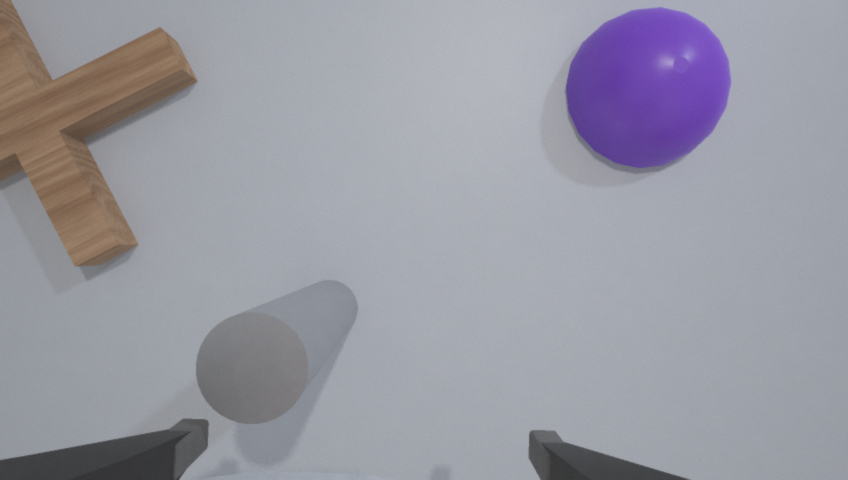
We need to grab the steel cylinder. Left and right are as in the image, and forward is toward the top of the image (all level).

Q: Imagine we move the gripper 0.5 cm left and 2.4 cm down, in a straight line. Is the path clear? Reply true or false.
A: true

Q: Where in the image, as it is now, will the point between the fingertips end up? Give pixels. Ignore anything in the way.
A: (358, 408)

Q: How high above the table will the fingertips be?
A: 8.1 cm
